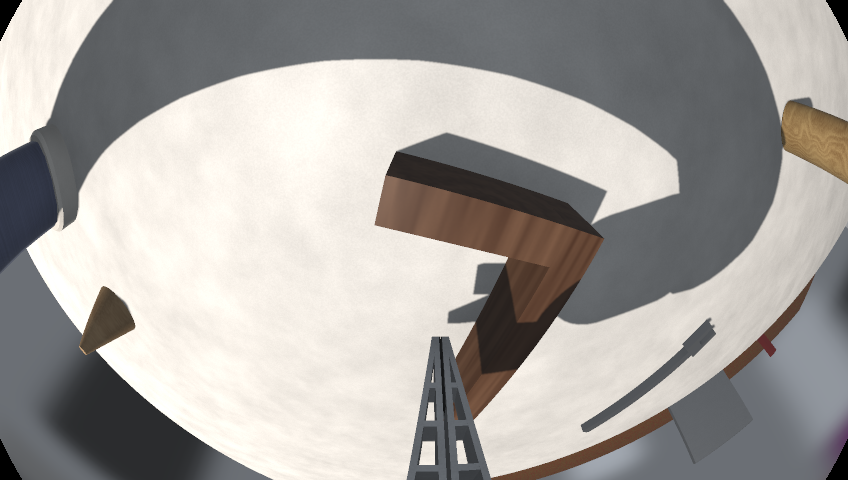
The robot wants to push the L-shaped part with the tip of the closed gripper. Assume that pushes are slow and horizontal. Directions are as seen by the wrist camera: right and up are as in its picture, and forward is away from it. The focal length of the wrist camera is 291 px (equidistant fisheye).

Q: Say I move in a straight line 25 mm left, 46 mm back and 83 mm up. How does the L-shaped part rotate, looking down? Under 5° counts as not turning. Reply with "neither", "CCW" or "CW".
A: CW

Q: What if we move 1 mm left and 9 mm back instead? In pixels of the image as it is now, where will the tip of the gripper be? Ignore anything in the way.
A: [439, 349]

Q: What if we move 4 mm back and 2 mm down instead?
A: [440, 348]

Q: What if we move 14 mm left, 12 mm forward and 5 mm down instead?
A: [411, 343]

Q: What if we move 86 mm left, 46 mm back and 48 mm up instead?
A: [215, 244]
